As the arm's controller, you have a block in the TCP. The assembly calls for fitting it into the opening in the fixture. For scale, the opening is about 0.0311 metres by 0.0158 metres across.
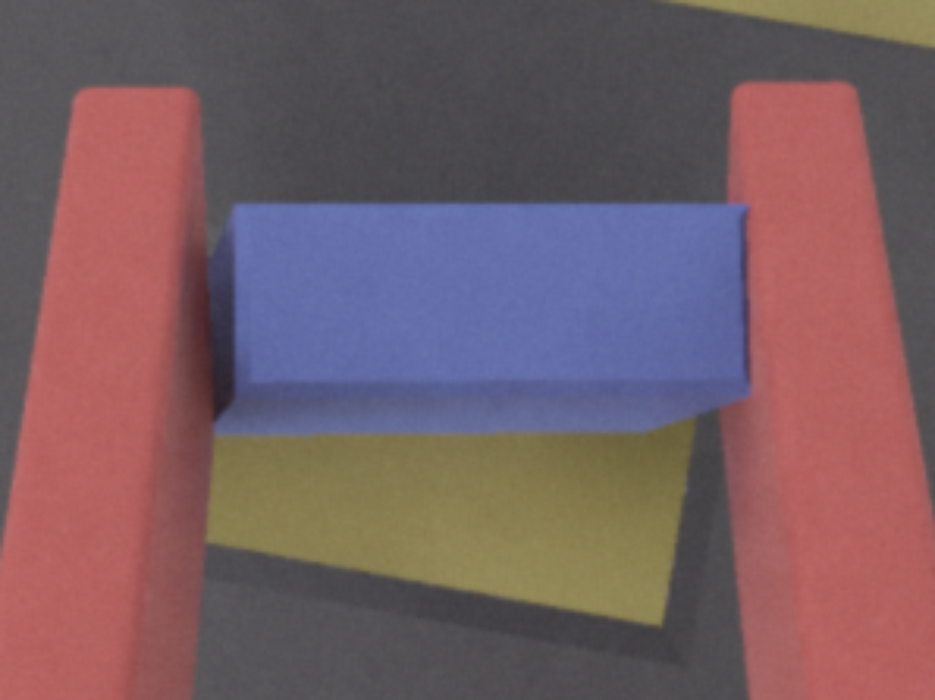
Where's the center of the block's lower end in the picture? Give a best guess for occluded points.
[424, 351]
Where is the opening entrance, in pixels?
[413, 438]
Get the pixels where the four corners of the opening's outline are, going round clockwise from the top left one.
[168, 250], [709, 348], [662, 630], [117, 529]
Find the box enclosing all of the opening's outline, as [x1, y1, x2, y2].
[117, 250, 709, 630]
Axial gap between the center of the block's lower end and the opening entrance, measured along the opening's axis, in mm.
Unclear from nearly end-on: probably 0 to 19 mm. A look from the side would help.
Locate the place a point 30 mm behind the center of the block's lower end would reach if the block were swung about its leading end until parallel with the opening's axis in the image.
[399, 384]
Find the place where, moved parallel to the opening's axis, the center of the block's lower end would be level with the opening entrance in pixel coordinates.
[427, 346]
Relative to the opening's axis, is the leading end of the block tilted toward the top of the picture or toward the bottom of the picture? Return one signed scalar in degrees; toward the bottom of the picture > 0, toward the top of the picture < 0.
7
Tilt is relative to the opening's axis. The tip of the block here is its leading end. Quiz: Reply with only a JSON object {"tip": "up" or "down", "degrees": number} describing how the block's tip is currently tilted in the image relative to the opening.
{"tip": "down", "degrees": 7}
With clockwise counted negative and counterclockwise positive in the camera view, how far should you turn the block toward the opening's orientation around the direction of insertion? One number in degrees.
-11°
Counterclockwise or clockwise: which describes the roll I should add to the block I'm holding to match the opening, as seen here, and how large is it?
Clockwise, 11°.
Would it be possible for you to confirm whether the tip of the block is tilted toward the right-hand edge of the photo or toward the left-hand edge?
It is tilted toward the left-hand edge.
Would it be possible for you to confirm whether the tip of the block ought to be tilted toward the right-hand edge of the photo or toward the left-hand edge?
It ought to be tilted toward the right-hand edge.
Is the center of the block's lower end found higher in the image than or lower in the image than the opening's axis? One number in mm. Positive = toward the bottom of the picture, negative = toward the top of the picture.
-5.1
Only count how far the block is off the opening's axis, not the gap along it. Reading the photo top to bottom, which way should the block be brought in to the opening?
Toward the bottom
